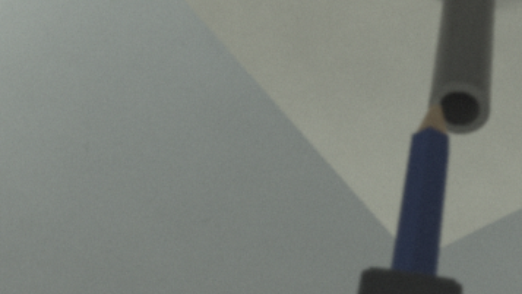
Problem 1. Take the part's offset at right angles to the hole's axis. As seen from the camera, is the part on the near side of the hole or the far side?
near

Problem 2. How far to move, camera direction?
4.9 mm away from the camera.

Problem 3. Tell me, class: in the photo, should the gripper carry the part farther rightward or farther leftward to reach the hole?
It should carry it farther rightward.
